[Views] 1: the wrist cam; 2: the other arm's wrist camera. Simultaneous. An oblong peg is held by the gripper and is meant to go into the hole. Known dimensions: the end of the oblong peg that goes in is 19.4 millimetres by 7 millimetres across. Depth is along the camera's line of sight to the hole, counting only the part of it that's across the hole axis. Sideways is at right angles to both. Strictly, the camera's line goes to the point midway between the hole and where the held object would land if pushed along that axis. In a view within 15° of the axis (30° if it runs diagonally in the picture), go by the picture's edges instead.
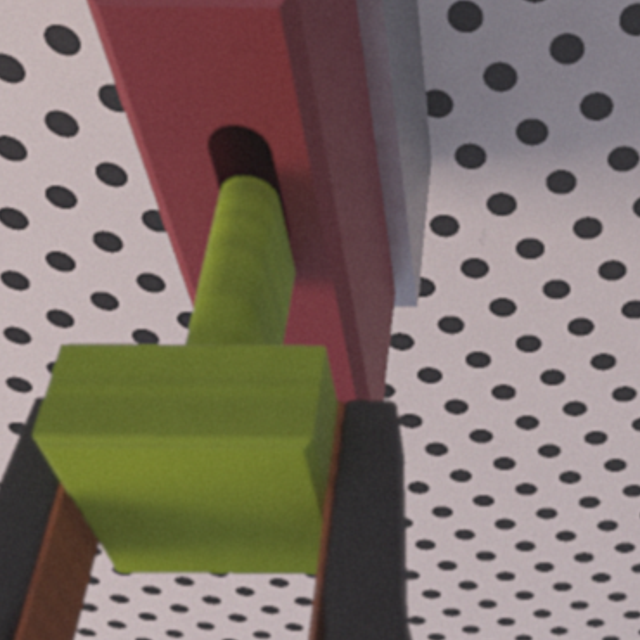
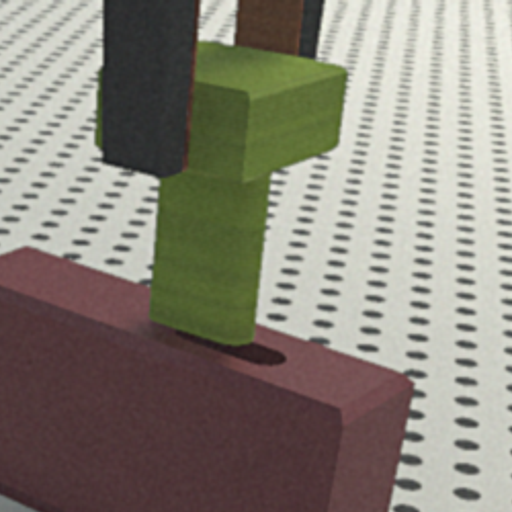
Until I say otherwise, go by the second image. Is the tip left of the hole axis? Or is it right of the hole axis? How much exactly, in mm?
Left, 5.2 mm
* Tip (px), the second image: (200, 326)
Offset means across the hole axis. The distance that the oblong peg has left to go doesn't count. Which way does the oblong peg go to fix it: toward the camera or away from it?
Toward the camera, 3.0 mm.
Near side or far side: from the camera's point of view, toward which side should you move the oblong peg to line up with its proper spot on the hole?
Near side
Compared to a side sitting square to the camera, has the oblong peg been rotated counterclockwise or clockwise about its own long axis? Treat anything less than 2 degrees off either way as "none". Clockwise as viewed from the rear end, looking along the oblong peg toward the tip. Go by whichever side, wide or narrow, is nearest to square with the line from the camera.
Clockwise
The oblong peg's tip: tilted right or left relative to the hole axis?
Right
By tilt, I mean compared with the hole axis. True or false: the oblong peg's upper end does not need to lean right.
false
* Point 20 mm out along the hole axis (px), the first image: (222, 307)
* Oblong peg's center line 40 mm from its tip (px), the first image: (206, 499)
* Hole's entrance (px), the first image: (250, 191)
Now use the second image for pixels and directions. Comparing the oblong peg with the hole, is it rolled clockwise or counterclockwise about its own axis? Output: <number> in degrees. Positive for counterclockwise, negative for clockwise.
-0.7
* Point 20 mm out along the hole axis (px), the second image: (246, 226)
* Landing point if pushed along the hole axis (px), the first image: (260, 228)
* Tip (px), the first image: (259, 235)
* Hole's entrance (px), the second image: (230, 344)
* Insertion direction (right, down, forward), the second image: [-0.05, 0.87, 0.49]
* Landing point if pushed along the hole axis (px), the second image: (199, 334)
